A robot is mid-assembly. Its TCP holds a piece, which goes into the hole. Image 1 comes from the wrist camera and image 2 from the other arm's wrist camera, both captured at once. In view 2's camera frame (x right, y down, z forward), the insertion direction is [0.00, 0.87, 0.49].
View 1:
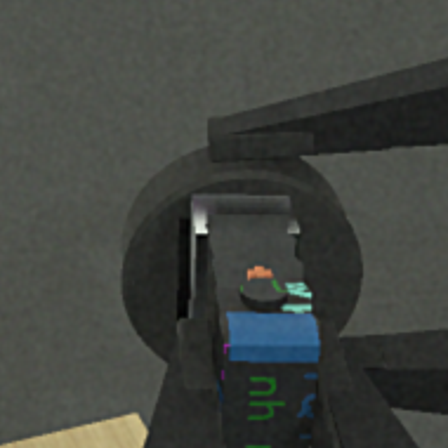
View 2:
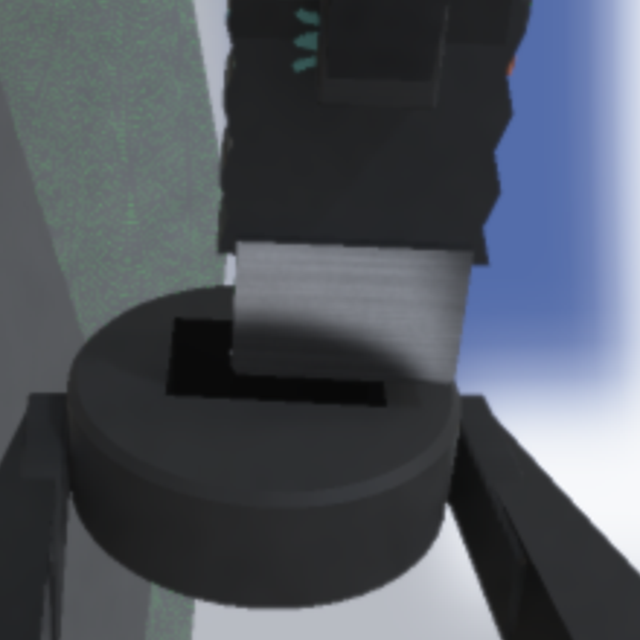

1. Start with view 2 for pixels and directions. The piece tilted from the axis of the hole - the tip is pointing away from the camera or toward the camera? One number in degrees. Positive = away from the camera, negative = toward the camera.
-1
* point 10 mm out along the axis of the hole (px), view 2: (278, 301)
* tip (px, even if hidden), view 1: (236, 253)
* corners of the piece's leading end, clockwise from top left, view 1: (194, 195), (285, 195), (276, 309), (190, 308)
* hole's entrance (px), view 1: (224, 277)
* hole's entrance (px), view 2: (274, 359)
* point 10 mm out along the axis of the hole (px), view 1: (228, 299)
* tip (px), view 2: (337, 342)
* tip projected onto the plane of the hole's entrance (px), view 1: (234, 244)
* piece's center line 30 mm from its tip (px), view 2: (356, 147)
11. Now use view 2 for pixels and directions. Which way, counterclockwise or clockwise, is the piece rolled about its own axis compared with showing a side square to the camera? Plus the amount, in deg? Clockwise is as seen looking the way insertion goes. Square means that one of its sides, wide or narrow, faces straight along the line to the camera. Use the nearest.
counterclockwise, 6°
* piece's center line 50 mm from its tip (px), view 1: (258, 379)
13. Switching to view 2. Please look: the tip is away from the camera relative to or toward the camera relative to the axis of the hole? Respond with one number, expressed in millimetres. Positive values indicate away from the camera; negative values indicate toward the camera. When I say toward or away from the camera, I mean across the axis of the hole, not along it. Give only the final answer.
-1.3
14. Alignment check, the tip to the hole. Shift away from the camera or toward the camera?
away
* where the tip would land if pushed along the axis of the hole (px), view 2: (334, 370)
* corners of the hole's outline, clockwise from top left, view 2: (174, 317), (375, 326), (387, 407), (164, 395)
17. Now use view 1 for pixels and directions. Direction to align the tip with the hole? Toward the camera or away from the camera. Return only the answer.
away
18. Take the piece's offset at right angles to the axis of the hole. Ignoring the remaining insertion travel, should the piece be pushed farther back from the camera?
Yes.
